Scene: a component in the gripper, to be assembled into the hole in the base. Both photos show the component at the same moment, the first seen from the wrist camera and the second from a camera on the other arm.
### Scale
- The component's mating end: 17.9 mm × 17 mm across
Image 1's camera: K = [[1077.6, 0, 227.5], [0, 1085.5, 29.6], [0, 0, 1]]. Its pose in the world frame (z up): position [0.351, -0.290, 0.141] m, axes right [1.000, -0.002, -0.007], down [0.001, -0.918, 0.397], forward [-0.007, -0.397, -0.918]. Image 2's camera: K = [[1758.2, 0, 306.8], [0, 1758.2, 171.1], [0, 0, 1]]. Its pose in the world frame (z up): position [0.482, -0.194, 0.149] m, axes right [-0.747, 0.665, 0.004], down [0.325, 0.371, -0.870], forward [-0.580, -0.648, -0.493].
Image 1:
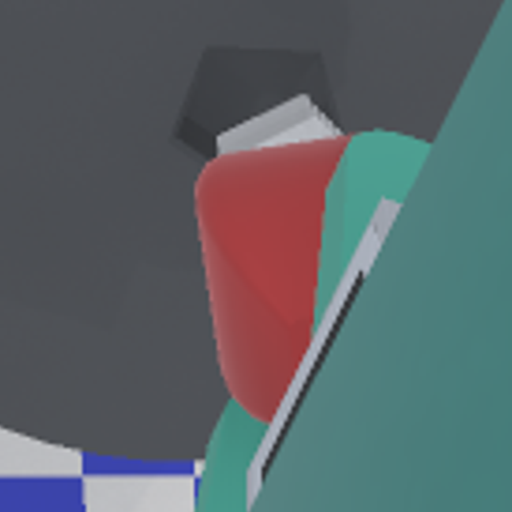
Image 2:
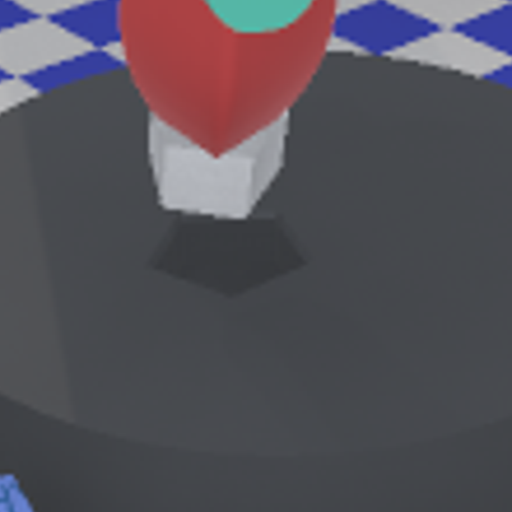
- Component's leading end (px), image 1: [288, 170]
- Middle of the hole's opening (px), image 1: [259, 119]
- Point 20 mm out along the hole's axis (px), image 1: [262, 207]
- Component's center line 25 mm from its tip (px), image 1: [317, 251]
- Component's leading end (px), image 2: [211, 176]
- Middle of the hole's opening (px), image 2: [229, 248]
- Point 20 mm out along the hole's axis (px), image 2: [227, 119]
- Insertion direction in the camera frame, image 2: [0.00, 0.87, 0.49]
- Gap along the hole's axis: 13 mm
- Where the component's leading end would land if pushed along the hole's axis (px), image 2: [213, 257]
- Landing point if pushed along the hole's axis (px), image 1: [283, 118]

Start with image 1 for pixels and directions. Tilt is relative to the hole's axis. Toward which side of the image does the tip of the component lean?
Left

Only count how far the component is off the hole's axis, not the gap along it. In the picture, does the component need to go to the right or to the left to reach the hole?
It needs to go to the left.

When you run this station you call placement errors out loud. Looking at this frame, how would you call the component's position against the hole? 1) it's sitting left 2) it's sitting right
2

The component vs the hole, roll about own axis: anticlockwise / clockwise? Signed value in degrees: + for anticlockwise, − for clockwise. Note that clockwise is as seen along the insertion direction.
27.9

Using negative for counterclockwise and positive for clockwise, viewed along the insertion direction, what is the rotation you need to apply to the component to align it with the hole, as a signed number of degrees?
+27.9°

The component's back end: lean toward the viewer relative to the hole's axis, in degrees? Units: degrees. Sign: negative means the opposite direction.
13.3

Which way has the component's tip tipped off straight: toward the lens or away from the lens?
Away from the lens, by 13.3°.
